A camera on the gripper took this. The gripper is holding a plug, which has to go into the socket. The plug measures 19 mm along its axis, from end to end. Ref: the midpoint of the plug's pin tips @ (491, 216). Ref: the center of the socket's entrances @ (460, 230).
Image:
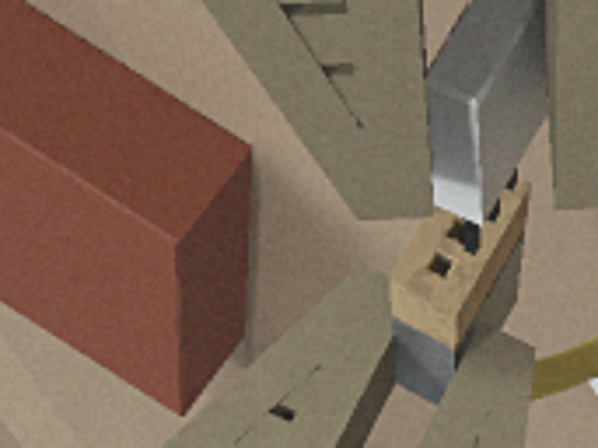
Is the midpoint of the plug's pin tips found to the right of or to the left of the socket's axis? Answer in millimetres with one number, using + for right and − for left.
2

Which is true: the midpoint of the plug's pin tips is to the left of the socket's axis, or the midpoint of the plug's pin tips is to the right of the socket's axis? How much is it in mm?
2 mm right

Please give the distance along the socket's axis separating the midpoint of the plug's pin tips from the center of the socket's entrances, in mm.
5

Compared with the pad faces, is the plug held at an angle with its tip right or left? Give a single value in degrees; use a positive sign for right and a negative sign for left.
0.0

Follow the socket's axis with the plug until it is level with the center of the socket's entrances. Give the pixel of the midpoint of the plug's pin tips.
(489, 243)

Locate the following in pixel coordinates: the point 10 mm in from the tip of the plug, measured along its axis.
(488, 122)

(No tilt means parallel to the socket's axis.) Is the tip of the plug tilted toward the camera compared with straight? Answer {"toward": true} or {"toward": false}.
{"toward": true}

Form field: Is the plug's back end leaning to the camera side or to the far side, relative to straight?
The back end leans 10.0° to the far side.

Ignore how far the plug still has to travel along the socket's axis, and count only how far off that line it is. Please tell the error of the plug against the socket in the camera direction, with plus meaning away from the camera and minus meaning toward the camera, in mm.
-1 mm

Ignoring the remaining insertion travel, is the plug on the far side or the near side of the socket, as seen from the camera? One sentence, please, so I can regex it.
It is on the near side.

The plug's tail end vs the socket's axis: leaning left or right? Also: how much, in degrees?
3.1° left

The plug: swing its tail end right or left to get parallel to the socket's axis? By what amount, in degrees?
3.1° right

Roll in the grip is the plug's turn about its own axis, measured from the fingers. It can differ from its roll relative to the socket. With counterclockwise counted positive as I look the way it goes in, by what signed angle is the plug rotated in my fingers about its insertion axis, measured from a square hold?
-30.7°

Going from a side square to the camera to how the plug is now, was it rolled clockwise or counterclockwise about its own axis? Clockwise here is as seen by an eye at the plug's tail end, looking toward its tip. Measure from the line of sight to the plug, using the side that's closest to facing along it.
clockwise

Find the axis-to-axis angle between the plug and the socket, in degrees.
10.5
